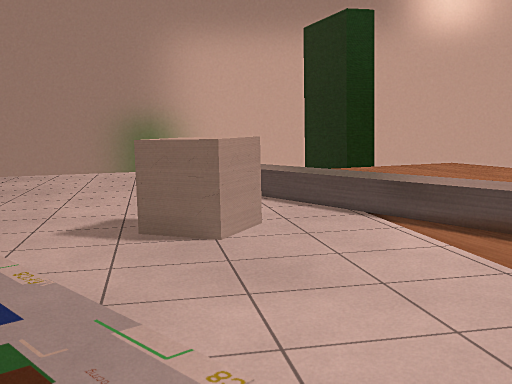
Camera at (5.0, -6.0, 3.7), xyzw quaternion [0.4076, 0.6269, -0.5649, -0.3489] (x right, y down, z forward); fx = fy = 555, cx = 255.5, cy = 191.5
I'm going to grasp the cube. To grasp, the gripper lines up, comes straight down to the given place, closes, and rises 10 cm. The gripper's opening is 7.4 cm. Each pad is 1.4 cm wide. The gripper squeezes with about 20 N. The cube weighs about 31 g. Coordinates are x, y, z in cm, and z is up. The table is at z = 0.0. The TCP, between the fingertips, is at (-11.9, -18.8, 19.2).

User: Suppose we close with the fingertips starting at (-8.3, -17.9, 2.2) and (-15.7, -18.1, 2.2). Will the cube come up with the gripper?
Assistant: Yes
